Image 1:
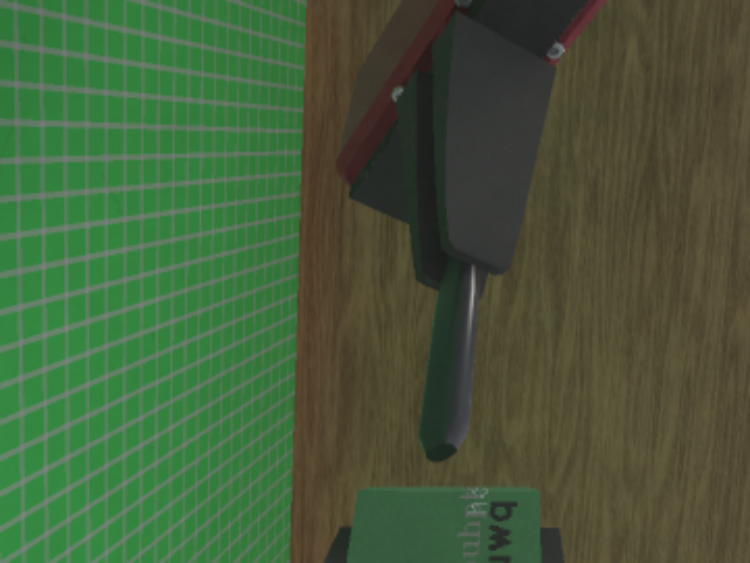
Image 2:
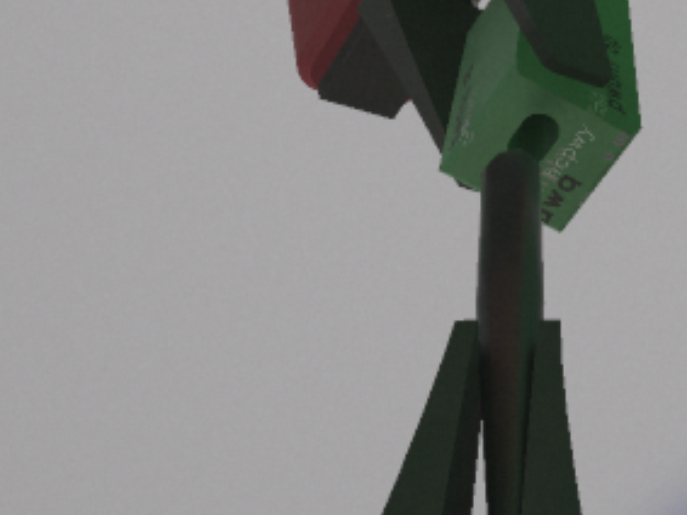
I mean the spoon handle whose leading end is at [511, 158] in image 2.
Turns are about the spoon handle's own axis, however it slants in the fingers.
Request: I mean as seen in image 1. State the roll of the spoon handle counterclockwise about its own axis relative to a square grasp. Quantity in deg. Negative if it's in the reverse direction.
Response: -13
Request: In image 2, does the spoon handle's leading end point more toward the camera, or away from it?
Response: Away
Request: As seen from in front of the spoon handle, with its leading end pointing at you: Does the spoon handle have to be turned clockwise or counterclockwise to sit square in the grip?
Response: Counterclockwise
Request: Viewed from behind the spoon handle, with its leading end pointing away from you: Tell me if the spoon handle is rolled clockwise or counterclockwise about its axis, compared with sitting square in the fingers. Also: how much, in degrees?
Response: 13° counterclockwise
